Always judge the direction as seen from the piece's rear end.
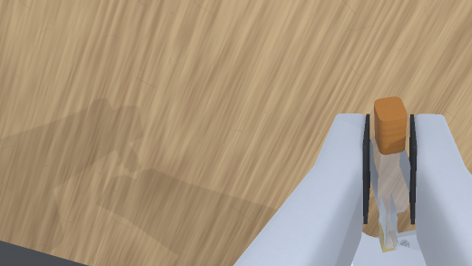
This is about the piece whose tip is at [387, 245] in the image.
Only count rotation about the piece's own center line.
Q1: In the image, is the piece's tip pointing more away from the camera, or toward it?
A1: Away

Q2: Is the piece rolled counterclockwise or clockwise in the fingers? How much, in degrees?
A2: 15 deg counterclockwise
